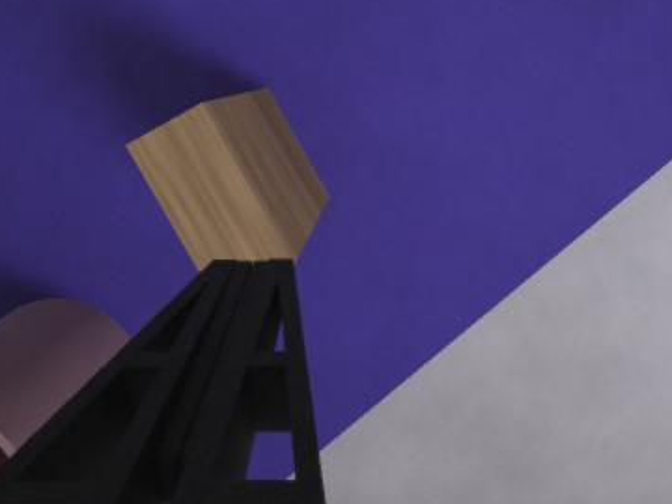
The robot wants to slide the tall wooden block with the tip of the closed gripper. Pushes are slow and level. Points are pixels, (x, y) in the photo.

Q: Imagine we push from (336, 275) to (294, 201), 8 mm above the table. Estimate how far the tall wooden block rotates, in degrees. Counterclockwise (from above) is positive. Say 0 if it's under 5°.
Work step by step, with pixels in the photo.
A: In the photo, it goes mostly up.
The center of mass is at (248, 176). Projected to the push's height, it's at (269, 159).
The push's line passes through the center of mass.
Pushing up, through the center of mass, slides it with almost no turn.
Answer: 0
